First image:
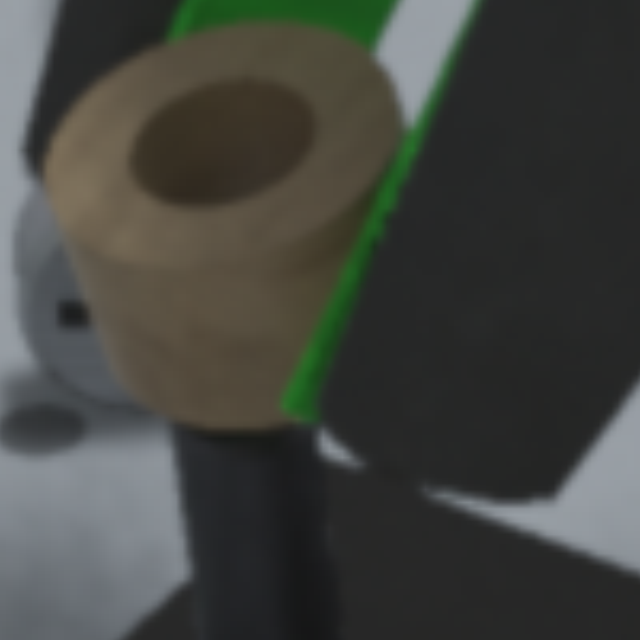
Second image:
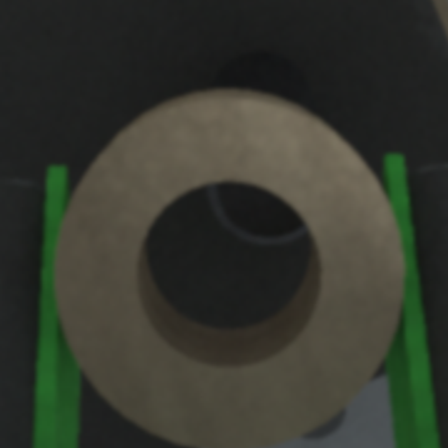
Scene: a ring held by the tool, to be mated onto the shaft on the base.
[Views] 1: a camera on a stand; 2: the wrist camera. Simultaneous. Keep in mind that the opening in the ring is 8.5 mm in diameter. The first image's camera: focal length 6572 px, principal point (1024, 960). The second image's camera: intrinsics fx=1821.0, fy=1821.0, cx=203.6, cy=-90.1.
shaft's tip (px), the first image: (241, 406)
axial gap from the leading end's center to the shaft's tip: 6.3 mm
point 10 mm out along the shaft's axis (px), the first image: (217, 228)
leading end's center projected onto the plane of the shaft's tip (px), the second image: (227, 211)
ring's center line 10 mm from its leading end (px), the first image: (222, 142)
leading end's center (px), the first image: (279, 309)
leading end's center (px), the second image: (228, 246)

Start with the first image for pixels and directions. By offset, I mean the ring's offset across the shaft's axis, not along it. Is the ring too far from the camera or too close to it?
Too close to the camera, by 1.5 mm.

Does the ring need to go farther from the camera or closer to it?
Farther from the camera, by 1.5 mm.
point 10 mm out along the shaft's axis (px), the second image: (275, 241)
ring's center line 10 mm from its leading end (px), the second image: (229, 273)

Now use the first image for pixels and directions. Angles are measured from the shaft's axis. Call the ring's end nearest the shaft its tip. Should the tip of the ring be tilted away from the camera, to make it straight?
No

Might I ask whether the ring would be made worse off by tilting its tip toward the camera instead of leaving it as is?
No

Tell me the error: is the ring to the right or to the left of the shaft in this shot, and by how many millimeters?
To the right, 2.3 millimeters
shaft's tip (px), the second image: (269, 186)
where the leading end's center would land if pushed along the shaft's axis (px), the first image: (293, 420)

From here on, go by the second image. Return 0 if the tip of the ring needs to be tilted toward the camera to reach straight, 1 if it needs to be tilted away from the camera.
0

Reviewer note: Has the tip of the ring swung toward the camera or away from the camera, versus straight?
The tip has swung 10° away from the camera.
